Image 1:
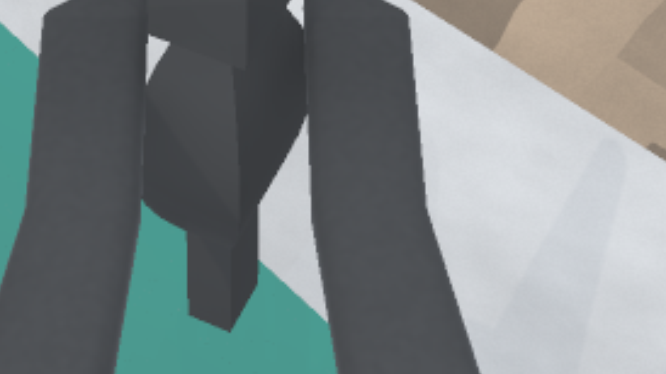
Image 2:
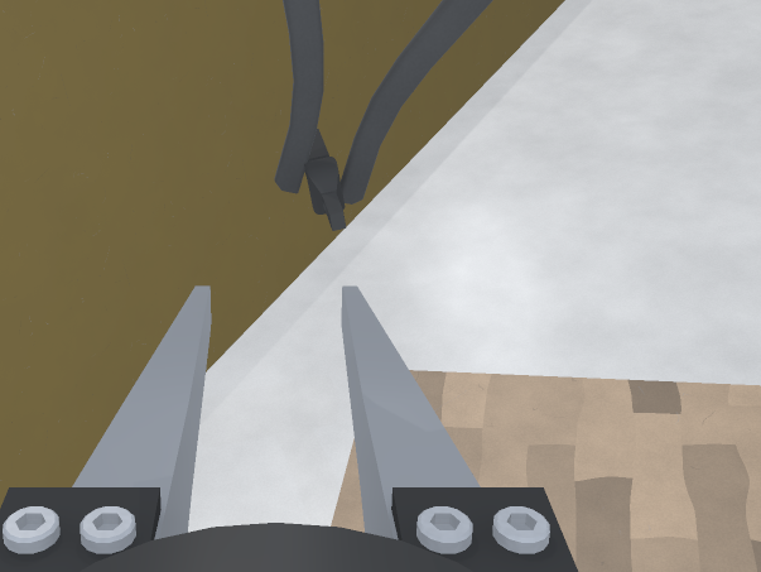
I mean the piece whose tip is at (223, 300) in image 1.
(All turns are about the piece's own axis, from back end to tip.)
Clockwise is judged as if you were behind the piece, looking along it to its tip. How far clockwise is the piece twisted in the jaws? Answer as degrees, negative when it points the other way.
26.0

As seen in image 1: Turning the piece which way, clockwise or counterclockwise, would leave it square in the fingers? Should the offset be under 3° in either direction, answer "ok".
counterclockwise

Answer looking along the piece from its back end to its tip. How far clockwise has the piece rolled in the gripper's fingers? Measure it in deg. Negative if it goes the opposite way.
26.0
